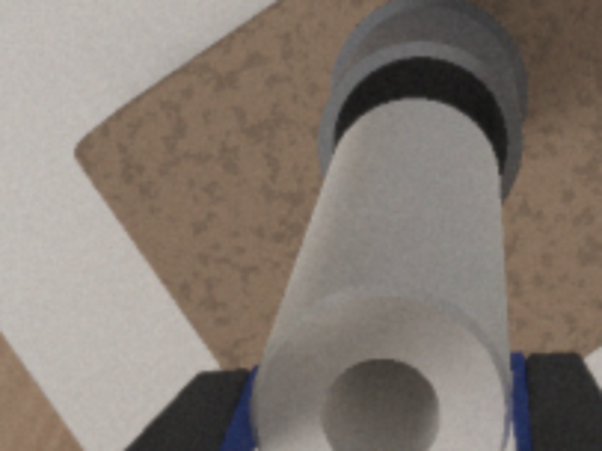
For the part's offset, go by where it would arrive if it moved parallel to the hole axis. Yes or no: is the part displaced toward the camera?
No
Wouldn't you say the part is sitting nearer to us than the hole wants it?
No
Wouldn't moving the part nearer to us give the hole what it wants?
Yes
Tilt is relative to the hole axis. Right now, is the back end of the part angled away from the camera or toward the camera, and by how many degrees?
Away from the camera, 2.9 degrees
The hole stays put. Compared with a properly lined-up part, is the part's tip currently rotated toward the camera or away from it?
The tip is rotated 2.9° toward the camera.
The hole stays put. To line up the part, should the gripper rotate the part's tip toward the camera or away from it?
Rotate the tip 2.9° away from the camera.
